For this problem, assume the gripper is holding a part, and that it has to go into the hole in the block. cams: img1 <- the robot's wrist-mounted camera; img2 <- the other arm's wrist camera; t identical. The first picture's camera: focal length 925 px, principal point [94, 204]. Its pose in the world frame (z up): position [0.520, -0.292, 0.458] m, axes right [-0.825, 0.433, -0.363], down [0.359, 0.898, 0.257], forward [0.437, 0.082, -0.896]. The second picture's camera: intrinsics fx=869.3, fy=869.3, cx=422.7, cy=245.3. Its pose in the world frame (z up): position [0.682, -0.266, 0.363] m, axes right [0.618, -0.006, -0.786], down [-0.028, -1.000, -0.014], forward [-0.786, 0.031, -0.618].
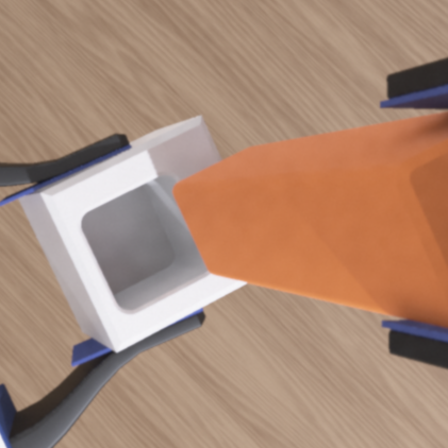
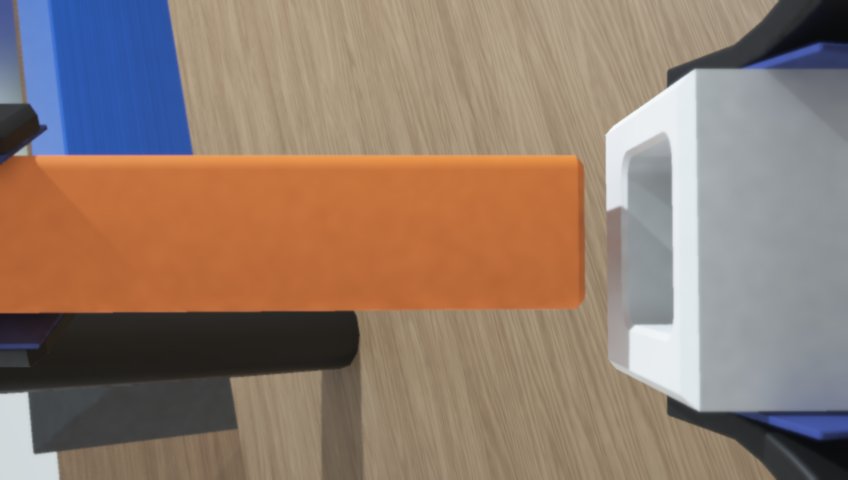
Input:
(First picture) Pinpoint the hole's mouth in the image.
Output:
[148, 242]
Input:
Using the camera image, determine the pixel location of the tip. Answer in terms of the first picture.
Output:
[233, 210]
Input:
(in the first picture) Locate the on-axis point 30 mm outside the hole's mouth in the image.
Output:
[189, 246]
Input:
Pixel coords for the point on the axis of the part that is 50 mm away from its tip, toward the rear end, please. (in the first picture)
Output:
[330, 211]
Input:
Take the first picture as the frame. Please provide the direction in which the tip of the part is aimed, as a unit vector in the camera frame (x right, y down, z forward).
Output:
[-0.19, 0.00, 0.98]
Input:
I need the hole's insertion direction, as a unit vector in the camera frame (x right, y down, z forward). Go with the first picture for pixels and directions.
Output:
[-0.22, 0.02, 0.98]
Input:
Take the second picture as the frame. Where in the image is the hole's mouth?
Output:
[644, 238]
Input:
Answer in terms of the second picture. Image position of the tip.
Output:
[570, 234]
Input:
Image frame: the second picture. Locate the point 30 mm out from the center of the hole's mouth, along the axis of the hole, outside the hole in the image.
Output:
[428, 239]
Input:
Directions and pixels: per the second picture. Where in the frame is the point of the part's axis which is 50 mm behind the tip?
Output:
[258, 235]
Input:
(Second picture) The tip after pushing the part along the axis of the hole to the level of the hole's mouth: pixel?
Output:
[612, 233]
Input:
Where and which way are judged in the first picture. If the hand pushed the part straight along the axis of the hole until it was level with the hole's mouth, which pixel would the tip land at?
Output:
[222, 210]
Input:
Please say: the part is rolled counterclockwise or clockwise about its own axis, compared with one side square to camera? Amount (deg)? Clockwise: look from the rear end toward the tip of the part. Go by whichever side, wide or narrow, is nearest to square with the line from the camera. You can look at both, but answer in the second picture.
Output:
Counterclockwise, 2°
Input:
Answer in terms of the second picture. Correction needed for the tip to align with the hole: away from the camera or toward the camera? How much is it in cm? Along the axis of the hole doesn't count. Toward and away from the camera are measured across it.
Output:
Toward, 1.96 cm
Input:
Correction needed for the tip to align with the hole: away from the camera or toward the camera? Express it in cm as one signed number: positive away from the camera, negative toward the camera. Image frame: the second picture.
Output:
-1.96
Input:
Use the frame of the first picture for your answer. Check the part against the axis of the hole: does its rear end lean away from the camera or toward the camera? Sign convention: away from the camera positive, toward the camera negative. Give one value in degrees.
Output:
-1
